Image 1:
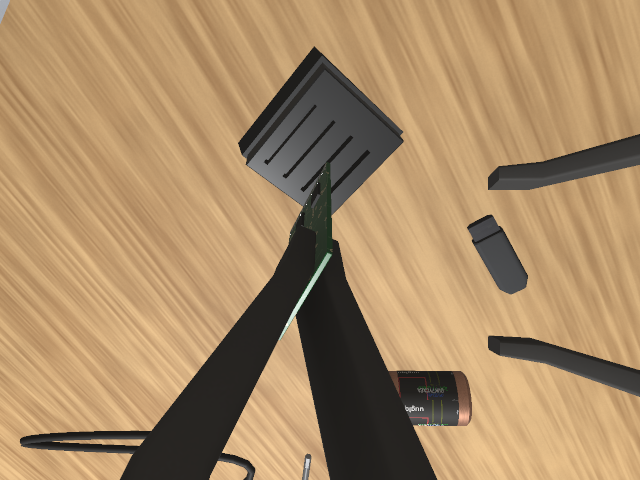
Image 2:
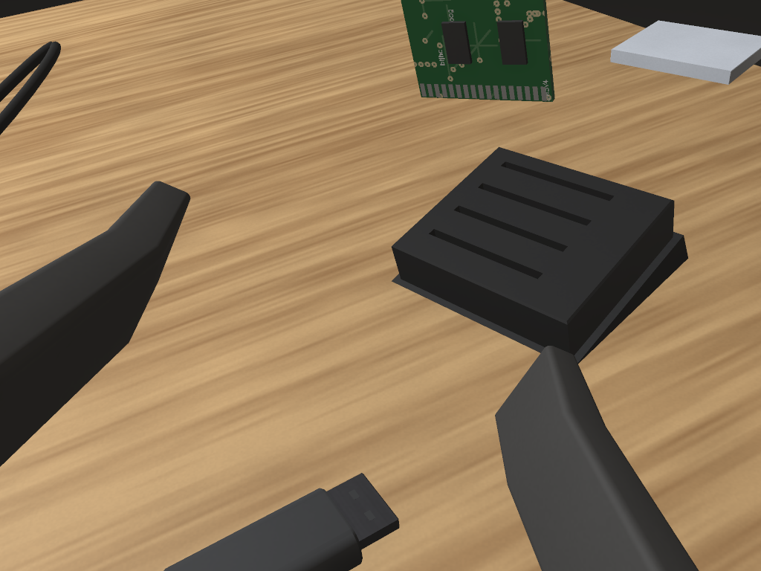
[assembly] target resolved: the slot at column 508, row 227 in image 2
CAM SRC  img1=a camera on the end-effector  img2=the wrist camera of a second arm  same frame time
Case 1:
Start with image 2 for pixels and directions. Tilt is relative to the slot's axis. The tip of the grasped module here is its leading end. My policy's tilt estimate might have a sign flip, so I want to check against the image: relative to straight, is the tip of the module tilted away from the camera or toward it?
The tip is tilted toward the camera.

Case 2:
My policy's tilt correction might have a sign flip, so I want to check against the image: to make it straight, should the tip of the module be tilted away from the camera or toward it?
The tip should be tilted away from the camera.

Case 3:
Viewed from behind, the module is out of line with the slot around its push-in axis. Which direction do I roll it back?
Clockwise

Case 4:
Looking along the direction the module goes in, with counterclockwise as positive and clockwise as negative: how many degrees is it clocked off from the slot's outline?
15°

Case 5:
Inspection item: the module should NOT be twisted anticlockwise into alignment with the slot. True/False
True

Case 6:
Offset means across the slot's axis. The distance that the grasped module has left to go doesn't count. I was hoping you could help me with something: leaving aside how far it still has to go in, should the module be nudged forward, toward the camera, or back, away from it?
forward

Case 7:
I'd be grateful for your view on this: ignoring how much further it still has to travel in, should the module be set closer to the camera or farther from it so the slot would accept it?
closer

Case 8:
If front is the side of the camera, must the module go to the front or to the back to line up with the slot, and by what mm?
To the front, 10 mm.

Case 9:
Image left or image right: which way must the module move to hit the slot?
Image right

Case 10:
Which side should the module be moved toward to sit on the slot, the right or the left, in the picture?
right
